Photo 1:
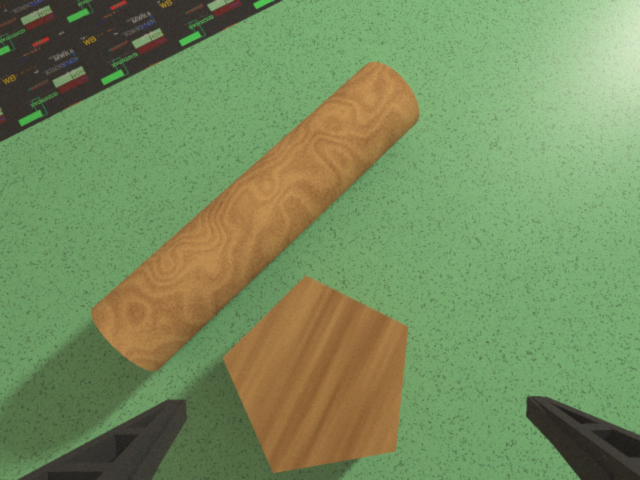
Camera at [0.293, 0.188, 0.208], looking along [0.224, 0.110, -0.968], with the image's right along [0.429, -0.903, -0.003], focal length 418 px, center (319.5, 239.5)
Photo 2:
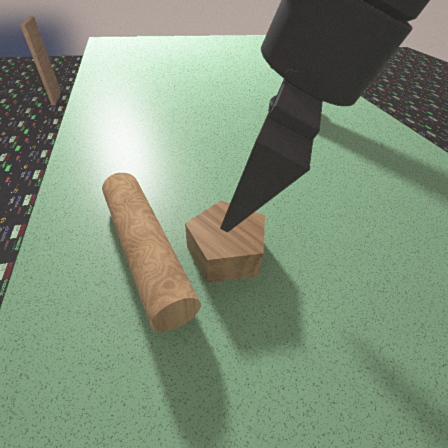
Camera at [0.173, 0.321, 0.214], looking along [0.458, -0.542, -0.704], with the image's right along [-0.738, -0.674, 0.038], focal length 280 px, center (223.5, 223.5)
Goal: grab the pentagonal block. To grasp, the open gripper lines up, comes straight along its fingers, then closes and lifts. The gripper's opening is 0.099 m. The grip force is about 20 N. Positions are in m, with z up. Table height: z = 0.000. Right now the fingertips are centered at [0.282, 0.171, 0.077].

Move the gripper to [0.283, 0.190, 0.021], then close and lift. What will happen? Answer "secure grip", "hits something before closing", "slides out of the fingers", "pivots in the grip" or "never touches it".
secure grip
